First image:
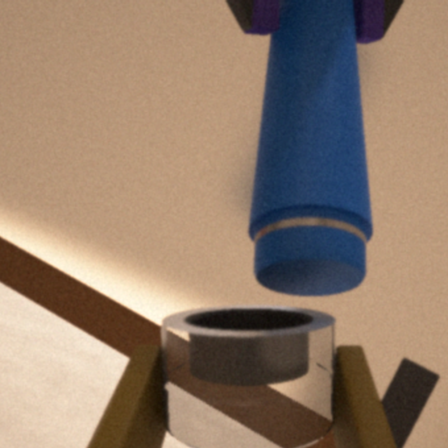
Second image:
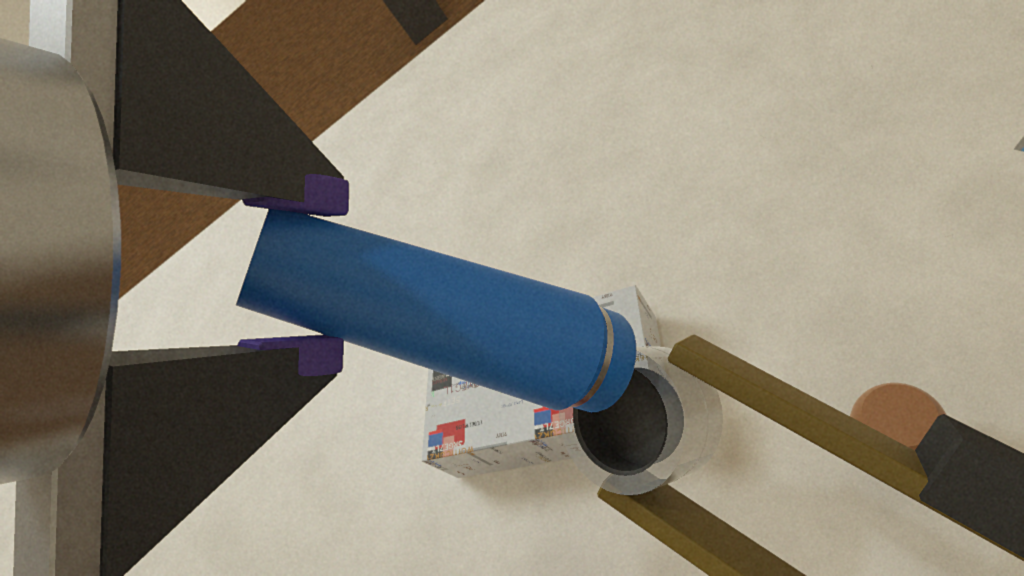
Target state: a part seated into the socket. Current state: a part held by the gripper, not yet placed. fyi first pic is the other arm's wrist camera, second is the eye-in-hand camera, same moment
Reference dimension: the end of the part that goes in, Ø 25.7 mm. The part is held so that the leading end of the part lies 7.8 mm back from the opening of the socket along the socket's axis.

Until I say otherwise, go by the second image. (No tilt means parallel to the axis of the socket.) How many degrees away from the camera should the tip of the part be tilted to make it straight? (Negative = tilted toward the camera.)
20°

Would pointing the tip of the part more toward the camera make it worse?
Yes

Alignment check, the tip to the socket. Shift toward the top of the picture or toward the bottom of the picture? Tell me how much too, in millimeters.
Down, 15 mm

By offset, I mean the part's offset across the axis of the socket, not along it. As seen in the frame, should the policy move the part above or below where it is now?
Below

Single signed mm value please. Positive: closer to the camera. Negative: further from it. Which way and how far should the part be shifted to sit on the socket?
-3

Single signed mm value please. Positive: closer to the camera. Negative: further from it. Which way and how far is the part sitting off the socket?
3

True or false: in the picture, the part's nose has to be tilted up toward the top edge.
True

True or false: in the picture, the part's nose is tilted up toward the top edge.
False
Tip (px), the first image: (309, 279)
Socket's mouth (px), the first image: (249, 318)
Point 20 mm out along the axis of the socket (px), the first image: (248, 225)
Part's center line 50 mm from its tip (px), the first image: (311, 95)
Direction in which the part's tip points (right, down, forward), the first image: [-0.03, 0.95, -0.30]
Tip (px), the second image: (604, 362)
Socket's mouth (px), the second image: (617, 419)
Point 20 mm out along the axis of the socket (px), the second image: (572, 427)
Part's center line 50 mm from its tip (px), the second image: (419, 305)
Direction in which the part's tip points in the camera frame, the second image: [0.87, 0.30, 0.40]
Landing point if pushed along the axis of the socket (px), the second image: (620, 361)
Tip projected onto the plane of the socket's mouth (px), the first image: (309, 313)

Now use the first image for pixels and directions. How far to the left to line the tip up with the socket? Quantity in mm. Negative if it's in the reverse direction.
13

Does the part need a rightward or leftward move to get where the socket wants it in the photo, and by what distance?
Leftward, 13 mm
